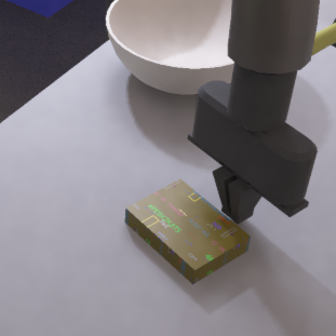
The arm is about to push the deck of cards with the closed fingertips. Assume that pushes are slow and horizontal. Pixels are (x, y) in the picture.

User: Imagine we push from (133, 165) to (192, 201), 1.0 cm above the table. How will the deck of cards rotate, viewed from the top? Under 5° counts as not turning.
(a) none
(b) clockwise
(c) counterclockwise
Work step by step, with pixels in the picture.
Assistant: In the picture, it goes mostly right.
The center of mass is at (186, 229).
The push's line passes above the center of mass.
Pushing right, above the center of mass, turns it clockwise.
Answer: b
